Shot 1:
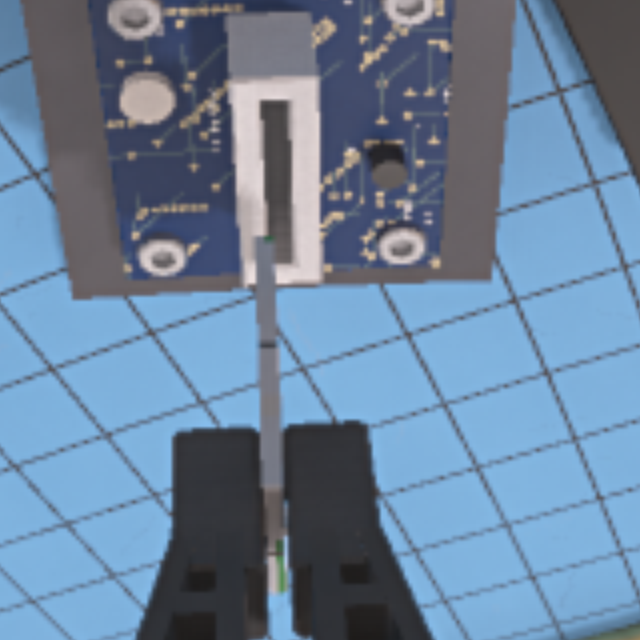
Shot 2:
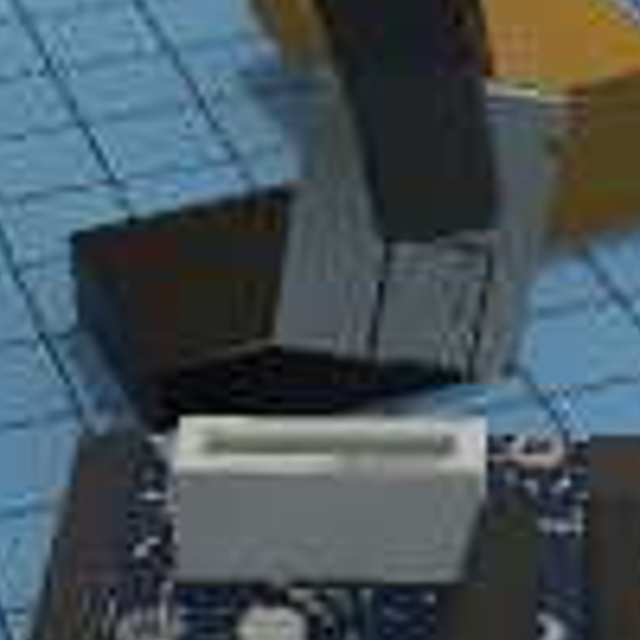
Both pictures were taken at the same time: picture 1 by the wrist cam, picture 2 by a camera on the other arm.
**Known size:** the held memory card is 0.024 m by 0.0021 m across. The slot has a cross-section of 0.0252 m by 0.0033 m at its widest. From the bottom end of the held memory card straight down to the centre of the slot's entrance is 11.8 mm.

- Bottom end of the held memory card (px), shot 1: (267,299)
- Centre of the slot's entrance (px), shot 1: (278,187)
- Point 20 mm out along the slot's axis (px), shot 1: (287,303)
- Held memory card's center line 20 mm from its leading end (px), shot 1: (272,447)
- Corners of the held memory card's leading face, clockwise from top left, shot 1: (254,235), (273,234), (279,357), (262,358)
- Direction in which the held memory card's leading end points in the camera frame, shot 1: [0.01, -0.91, 0.41]
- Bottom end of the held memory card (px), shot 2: (393,358)
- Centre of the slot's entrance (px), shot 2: (329,443)
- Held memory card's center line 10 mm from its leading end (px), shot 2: (408,274)
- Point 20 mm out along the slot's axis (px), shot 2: (320,276)
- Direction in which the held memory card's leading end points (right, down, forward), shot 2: [-0.17, 0.80, 0.58]
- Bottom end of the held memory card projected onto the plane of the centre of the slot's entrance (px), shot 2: (397,455)
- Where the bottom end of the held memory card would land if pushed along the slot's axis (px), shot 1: (263,233)

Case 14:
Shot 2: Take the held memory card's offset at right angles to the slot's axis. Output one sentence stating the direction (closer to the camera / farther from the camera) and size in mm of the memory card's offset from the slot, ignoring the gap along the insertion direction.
The memory card is 3 mm closer to the camera.

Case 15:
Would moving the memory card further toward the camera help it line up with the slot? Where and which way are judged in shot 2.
No

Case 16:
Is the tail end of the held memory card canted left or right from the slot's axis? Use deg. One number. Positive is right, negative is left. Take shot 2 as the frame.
10

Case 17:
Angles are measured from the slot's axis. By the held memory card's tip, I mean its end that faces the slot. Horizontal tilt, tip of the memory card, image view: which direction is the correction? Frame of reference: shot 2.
Right

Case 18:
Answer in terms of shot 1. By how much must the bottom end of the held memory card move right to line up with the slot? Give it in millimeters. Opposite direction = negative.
2

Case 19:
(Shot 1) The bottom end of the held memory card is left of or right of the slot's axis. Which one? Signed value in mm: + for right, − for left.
-2

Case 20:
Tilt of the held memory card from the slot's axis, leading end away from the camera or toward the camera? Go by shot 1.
Toward

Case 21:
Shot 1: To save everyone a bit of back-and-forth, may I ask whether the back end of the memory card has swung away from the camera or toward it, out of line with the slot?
Away
